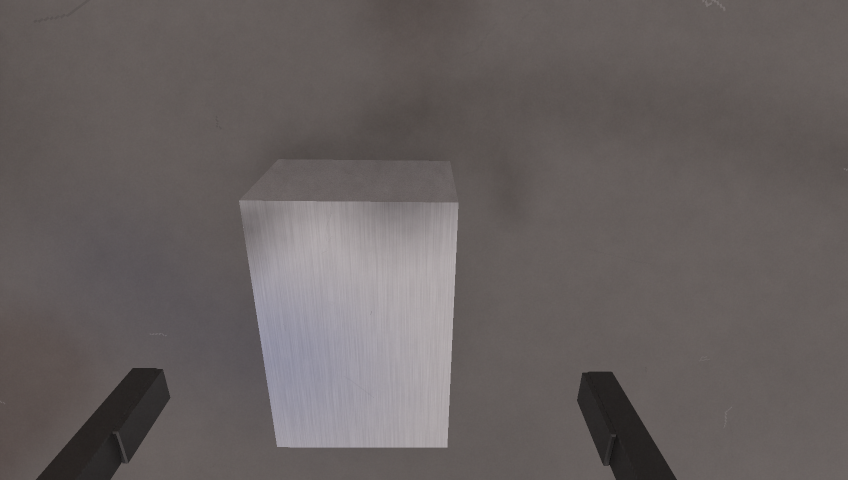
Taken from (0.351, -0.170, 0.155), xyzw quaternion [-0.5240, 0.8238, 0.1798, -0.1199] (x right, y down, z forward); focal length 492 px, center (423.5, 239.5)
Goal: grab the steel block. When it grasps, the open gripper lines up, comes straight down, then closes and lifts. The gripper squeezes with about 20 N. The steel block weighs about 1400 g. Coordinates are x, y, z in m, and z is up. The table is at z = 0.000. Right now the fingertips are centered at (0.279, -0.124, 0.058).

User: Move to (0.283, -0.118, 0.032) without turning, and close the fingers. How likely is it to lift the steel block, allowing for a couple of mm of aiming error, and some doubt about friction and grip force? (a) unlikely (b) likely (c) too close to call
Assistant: b
